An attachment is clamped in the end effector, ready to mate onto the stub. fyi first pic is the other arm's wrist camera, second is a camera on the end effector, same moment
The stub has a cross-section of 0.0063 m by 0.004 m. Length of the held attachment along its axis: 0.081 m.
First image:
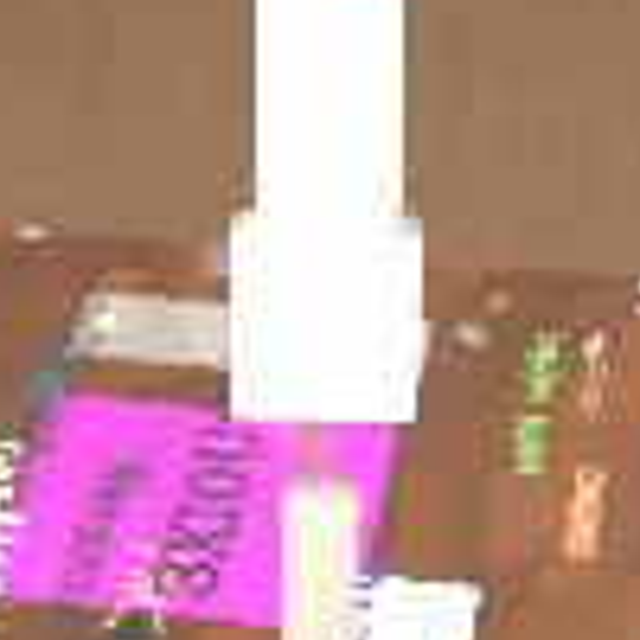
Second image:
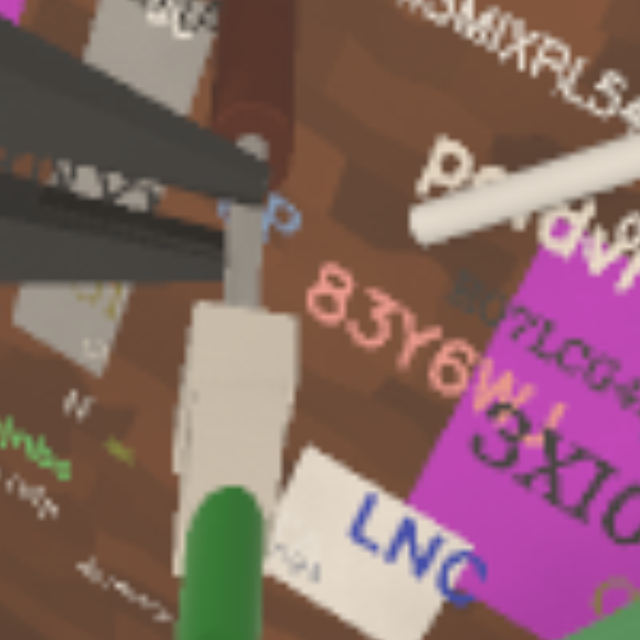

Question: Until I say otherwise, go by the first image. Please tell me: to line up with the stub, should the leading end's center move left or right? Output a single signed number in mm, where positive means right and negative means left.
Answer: 0.0
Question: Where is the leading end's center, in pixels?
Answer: [322, 402]
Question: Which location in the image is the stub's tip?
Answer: [321, 480]
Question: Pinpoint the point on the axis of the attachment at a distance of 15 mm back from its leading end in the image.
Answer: [326, 200]
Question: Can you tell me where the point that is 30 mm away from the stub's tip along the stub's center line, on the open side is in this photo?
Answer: [328, 71]
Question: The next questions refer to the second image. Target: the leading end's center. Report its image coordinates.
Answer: [236, 361]
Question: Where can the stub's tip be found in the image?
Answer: [239, 332]
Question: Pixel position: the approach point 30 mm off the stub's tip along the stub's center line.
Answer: [230, 486]
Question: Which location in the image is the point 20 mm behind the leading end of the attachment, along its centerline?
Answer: [229, 465]
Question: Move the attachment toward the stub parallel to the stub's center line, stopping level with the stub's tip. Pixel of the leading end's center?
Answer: [238, 332]
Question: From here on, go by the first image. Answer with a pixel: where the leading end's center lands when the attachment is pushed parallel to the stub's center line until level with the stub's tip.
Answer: [321, 481]
